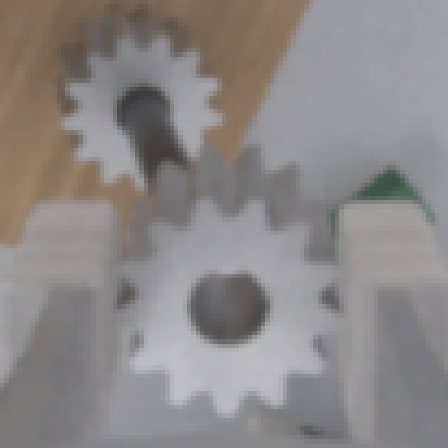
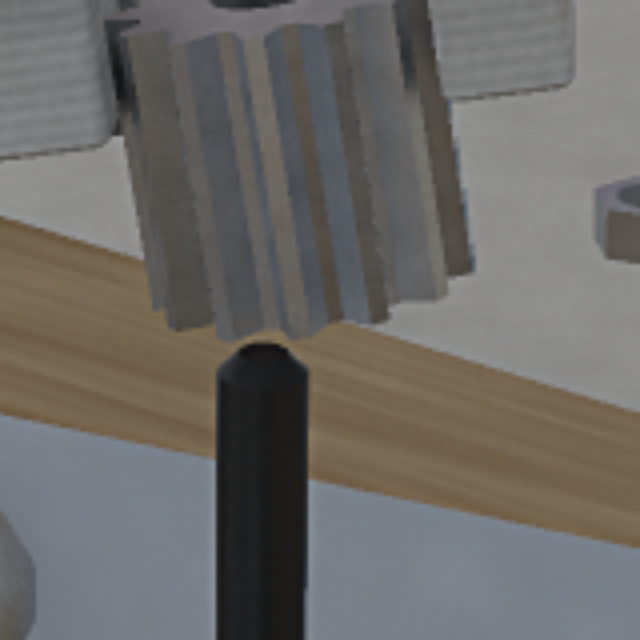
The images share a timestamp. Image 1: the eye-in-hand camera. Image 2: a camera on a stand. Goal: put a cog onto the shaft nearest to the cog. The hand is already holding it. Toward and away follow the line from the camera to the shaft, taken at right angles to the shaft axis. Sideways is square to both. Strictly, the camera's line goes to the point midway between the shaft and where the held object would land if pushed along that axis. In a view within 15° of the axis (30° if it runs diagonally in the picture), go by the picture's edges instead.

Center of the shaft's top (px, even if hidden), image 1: (191, 231)
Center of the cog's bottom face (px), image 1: (228, 239)
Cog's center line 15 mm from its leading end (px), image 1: (228, 287)
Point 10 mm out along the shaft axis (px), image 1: (204, 265)
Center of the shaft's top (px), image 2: (263, 352)
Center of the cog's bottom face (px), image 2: (314, 282)
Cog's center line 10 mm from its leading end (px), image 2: (292, 141)
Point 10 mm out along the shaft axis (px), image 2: (264, 214)
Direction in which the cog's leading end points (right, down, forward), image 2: [0.16, 0.94, 0.29]
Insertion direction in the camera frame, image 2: [0.00, 0.93, 0.36]
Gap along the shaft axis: 5 mm
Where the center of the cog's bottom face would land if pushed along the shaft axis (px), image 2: (313, 349)
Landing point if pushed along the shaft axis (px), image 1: (221, 223)
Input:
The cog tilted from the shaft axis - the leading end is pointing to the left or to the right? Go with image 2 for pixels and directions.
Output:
Right
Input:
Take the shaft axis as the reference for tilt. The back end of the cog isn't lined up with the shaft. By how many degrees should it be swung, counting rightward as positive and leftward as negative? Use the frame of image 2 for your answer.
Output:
+9°
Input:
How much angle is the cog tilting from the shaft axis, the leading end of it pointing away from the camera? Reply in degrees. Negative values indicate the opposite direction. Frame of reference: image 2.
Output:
-3
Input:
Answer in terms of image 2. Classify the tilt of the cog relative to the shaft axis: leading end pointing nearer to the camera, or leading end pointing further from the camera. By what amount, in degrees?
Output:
3° nearer
